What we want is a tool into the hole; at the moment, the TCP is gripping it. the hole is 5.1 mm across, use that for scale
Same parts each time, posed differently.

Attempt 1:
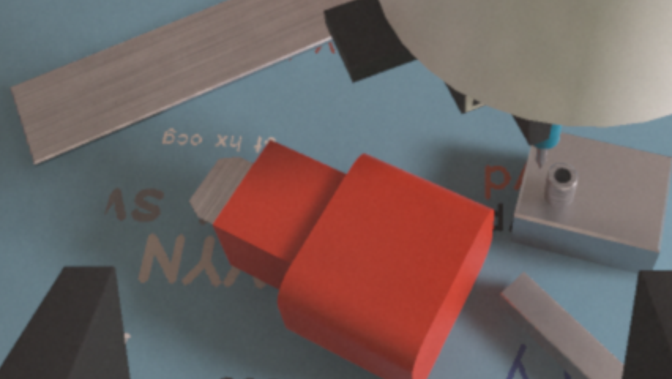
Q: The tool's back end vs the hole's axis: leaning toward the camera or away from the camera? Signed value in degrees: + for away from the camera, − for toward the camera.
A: 1.8
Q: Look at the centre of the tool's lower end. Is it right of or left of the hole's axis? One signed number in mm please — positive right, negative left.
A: -7
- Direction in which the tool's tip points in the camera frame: [0.06, 0.62, 0.78]
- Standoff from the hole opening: 0 mm

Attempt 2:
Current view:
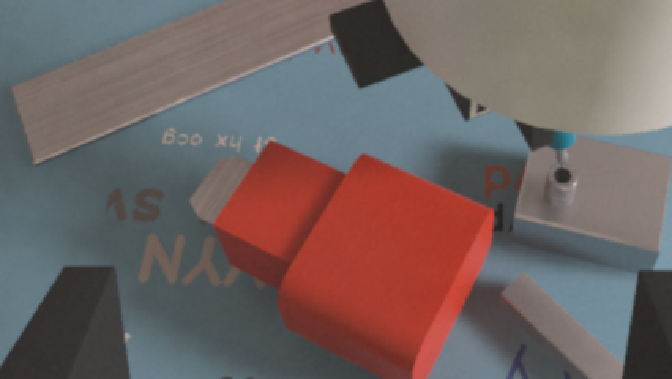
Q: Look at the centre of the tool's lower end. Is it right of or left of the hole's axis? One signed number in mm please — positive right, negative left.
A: 0
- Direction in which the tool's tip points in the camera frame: [0.19, 0.59, 0.79]
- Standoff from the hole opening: 2 mm

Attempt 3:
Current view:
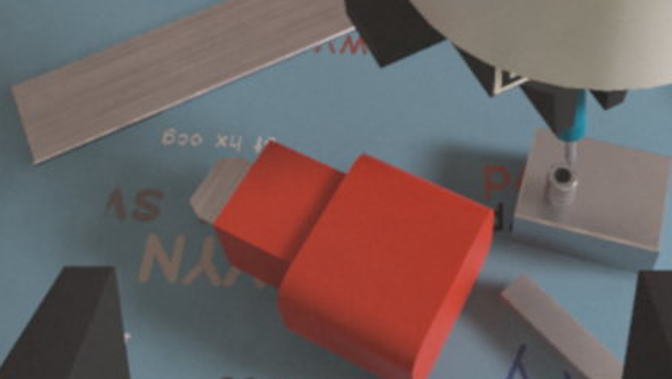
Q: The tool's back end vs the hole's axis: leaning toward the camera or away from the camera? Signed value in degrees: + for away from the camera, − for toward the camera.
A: 5.8
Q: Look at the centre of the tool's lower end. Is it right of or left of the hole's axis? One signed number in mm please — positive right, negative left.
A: 2
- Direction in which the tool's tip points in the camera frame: [0.15, 0.69, 0.71]
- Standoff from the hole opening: 6 mm

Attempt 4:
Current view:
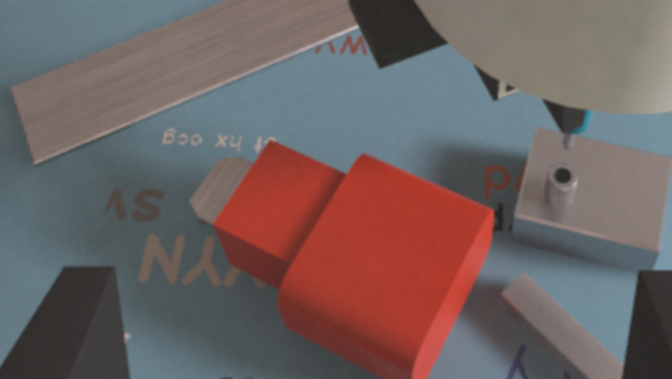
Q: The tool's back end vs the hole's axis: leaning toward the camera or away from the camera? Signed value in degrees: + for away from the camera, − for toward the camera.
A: -2.0
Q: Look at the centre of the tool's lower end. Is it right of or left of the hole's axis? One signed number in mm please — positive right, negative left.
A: 0
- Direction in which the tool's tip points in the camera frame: [0.05, 0.56, 0.83]
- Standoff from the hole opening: 12 mm

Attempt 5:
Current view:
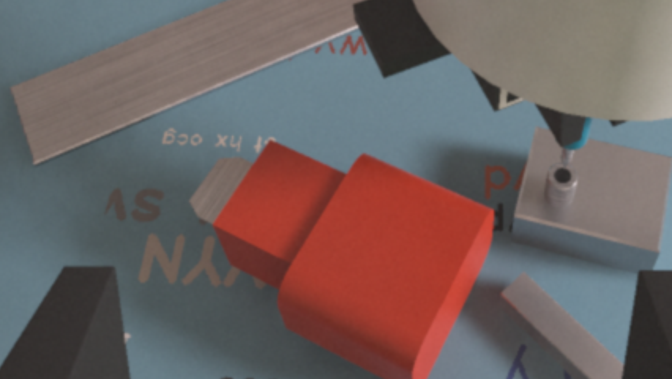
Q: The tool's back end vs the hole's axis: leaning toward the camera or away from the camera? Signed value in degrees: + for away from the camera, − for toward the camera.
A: 0.0
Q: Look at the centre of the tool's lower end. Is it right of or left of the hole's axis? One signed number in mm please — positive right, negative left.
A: 0
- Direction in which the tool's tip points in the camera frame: [0.04, 0.59, 0.81]
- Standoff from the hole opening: 5 mm

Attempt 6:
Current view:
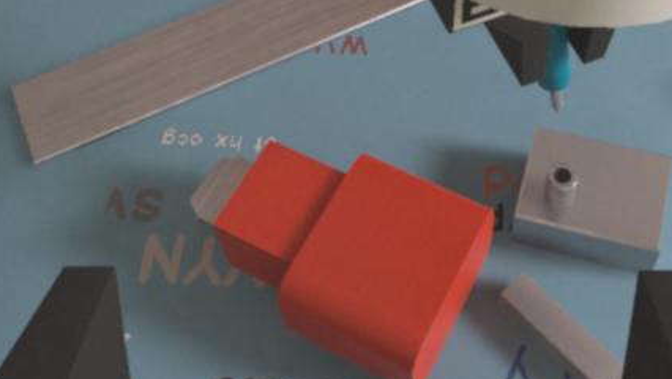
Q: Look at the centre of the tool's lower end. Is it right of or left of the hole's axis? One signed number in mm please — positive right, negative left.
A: -4
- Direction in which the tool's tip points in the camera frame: [0.20, 0.59, 0.78]
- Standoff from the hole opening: 24 mm

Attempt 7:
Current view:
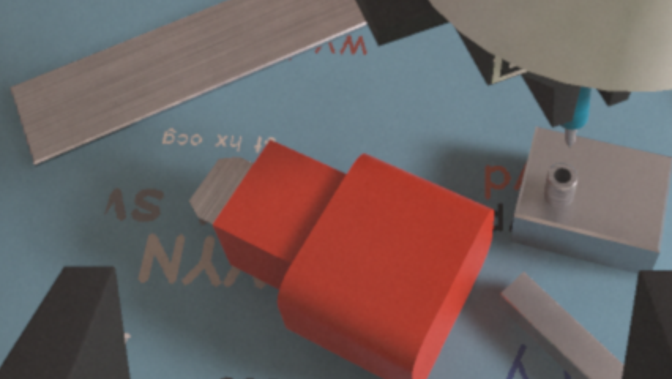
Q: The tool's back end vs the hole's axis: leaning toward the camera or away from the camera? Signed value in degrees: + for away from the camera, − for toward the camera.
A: -1.4
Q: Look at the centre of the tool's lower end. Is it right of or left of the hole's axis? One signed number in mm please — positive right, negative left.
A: 0
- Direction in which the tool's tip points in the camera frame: [0.11, 0.58, 0.81]
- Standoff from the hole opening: 11 mm

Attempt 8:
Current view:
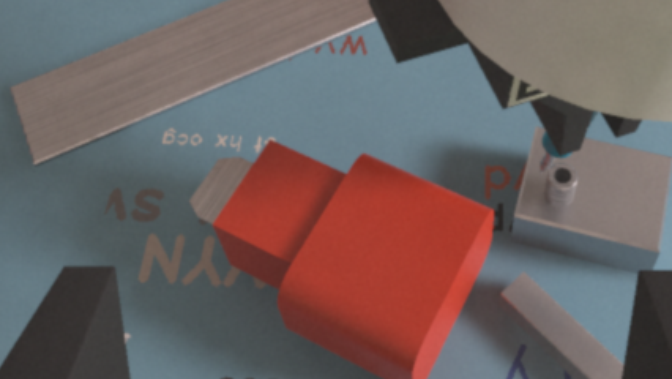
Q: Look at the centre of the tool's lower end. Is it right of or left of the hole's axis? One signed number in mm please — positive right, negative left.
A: -6
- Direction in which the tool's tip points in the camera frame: [-0.14, 0.55, 0.82]
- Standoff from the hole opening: 9 mm
